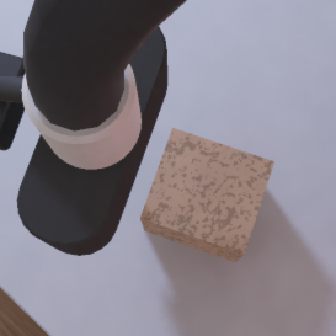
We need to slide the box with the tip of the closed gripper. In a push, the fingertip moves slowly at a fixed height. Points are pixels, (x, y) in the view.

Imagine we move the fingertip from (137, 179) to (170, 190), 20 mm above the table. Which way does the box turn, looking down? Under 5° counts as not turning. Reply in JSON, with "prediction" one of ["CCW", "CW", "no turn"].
{"prediction": "no turn"}
